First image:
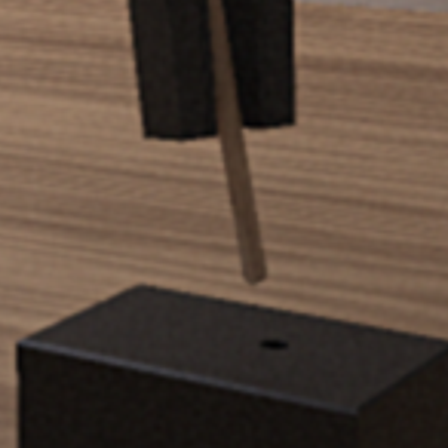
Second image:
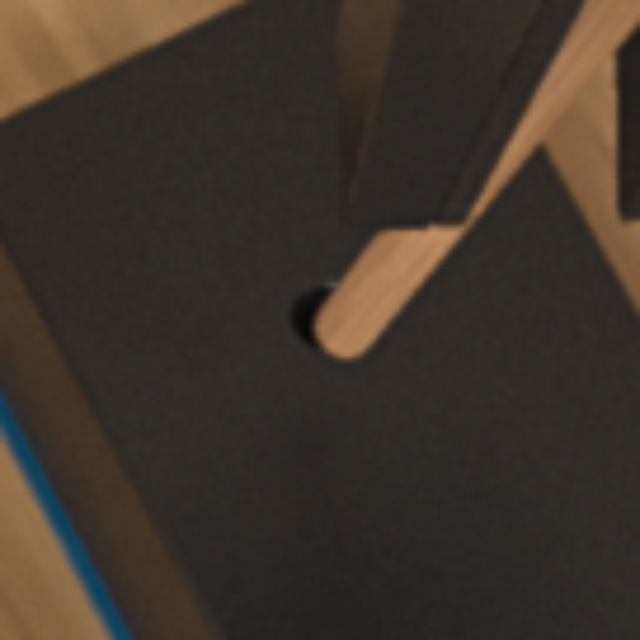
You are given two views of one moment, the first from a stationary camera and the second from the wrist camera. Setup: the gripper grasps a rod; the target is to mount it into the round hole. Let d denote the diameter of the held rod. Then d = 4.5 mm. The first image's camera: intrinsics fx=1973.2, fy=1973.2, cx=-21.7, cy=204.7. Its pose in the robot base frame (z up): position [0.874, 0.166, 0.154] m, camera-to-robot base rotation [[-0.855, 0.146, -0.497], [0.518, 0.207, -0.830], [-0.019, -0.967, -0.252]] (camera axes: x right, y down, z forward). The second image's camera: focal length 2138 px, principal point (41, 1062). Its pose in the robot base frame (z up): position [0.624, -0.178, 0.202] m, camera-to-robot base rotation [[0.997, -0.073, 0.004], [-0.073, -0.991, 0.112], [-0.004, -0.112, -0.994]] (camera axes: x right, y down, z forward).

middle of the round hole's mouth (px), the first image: (274, 344)
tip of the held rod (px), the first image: (256, 279)
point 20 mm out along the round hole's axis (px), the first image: (276, 239)
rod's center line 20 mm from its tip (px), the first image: (238, 177)
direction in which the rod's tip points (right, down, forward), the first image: [0.20, 0.94, 0.28]
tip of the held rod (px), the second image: (343, 329)
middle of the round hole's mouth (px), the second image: (325, 315)
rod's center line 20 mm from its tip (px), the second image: (437, 210)
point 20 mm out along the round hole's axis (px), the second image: (361, 187)
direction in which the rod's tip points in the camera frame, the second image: [-0.17, 0.06, 0.98]
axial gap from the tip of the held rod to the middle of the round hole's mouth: 10.7 mm
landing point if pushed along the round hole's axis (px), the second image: (325, 389)
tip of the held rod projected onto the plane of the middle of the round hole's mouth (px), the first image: (255, 334)

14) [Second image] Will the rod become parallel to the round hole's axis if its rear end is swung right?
no

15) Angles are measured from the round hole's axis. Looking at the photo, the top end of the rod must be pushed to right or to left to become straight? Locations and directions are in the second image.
left

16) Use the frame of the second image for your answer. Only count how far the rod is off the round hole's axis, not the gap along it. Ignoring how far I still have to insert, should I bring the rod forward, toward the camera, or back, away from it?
I should bring it back.

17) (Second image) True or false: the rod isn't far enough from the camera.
True

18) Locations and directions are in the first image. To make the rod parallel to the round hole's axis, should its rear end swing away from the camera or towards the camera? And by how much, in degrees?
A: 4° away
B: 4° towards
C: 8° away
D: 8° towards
A

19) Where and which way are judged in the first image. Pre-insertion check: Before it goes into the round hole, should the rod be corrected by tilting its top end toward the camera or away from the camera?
Its top end should be tilted 4° away from the camera.

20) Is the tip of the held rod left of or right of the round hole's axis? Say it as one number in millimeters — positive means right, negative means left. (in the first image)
-3.5

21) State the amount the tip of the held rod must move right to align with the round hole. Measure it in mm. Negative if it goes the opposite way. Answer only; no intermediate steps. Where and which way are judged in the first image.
3.5
